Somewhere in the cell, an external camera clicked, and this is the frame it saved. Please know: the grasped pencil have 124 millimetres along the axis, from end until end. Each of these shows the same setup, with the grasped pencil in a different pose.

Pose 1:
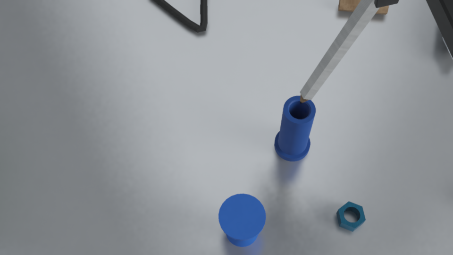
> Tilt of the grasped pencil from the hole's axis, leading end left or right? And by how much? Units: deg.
Left, 12°

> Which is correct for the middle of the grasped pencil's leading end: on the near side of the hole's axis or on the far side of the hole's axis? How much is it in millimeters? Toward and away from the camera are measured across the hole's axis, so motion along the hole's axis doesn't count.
Far side, 1.5 mm
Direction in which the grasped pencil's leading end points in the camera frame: [-0.16, 0.38, 0.91]

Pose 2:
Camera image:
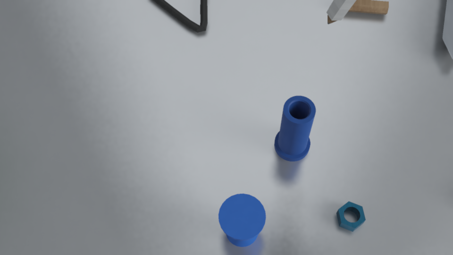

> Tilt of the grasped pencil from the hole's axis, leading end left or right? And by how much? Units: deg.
Left, 10°

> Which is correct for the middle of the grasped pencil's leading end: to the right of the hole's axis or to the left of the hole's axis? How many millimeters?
Right, 4.0 mm

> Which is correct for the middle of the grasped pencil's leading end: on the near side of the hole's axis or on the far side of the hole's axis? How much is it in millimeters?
Far side, 13.2 mm
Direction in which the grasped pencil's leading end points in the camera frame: [-0.08, 0.19, 0.98]

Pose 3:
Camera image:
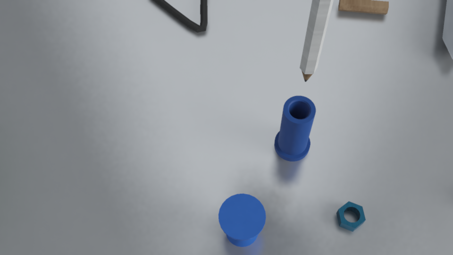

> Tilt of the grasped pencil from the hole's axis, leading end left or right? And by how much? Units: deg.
0°

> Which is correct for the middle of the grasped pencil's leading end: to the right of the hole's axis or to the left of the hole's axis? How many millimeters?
0.0 mm

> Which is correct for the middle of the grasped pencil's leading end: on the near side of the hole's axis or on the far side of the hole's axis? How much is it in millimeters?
0.0 mm
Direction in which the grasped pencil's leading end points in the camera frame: [0.03, 0.46, 0.89]

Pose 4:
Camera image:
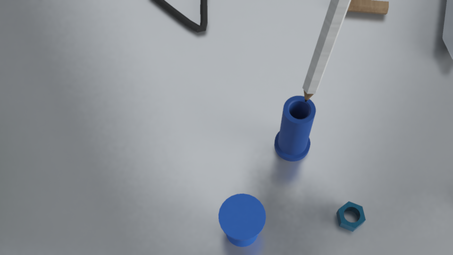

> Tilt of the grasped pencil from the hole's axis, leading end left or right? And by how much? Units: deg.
Left, 4°

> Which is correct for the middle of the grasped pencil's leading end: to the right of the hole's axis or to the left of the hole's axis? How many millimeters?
Right, 2.1 mm

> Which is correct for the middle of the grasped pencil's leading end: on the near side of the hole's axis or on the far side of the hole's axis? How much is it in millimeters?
Far side, 1.4 mm
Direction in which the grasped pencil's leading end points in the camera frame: [-0.07, 0.53, 0.84]

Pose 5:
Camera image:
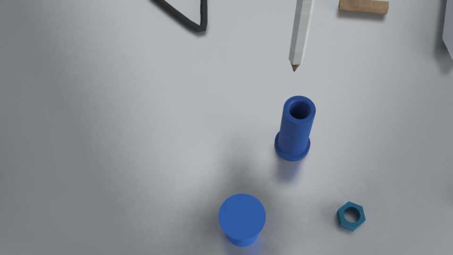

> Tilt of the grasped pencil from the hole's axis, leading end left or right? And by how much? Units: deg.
0°

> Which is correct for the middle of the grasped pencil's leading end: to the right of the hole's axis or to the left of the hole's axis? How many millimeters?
Left, 6.3 mm

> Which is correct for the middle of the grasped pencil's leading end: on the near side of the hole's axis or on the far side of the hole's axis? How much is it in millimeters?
Far side, 21.1 mm
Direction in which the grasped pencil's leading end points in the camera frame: [0.03, 0.46, 0.89]

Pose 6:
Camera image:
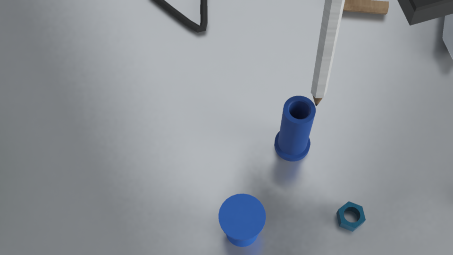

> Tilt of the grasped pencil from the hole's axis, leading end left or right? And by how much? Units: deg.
Right, 3°

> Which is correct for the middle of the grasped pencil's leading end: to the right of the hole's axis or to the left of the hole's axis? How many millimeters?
Right, 7.6 mm

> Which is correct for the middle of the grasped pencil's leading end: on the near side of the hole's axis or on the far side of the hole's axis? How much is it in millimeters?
Far side, 4.3 mm
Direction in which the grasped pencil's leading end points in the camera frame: [0.05, 0.55, 0.83]

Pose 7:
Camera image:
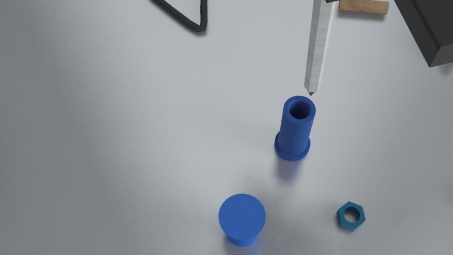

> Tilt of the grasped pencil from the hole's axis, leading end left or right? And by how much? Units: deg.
Right, 2°

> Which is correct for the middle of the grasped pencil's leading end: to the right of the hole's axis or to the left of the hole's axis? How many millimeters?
Right, 3.8 mm

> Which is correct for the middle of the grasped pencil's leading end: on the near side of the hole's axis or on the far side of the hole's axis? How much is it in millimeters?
Far side, 4.4 mm
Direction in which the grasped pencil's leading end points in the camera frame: [0.10, 0.35, 0.93]

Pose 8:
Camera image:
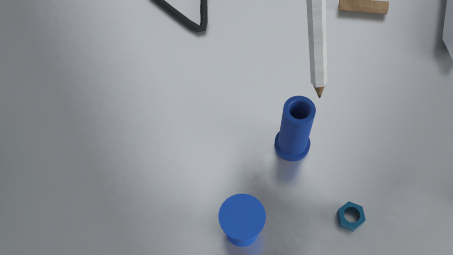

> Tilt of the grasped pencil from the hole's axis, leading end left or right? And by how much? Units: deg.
Right, 11°

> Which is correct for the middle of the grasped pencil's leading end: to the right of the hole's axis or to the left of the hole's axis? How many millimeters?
Right, 8.2 mm

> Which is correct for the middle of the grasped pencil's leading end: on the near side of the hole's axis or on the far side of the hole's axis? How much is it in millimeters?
Far side, 5.1 mm
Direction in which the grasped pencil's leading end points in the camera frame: [0.17, 0.64, 0.75]
